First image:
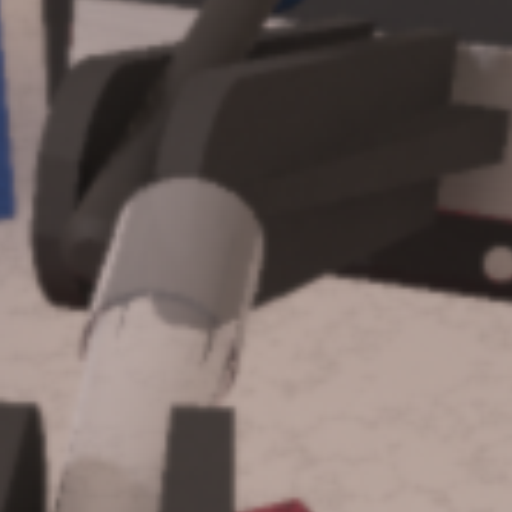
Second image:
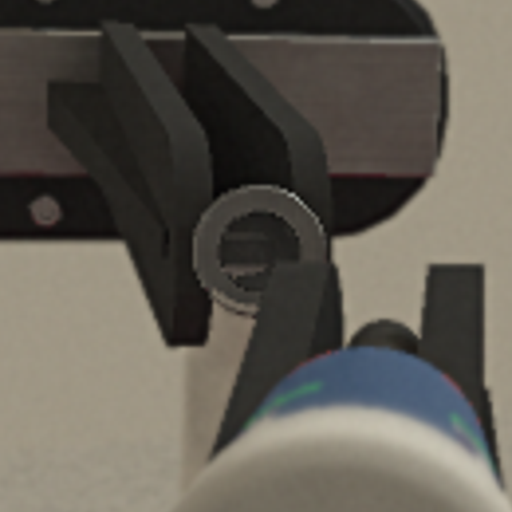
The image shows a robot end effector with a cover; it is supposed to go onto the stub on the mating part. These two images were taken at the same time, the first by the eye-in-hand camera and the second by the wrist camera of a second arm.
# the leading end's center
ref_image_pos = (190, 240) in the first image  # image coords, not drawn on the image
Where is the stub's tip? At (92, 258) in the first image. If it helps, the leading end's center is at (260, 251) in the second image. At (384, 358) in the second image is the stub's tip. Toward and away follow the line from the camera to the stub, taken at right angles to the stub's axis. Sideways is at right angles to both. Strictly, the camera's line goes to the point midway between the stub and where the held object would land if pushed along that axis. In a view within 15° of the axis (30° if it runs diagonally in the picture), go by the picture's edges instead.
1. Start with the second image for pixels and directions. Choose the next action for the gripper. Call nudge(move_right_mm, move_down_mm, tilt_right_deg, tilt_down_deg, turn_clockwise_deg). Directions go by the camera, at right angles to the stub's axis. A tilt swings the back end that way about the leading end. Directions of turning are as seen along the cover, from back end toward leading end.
nudge(10.3, 8.1, 6, -1, 0)

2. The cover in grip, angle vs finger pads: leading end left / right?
Left
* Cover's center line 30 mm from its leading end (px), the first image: (125, 479)
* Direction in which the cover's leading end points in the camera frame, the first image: [0.10, -0.59, 0.80]
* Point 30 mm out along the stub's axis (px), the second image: (389, 332)
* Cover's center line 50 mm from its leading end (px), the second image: (244, 252)
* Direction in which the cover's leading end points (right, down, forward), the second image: [0.16, 0.01, -0.99]
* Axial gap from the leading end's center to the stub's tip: 8.7 mm
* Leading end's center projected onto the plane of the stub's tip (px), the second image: (251, 254)
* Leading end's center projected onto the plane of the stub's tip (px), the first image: (218, 186)
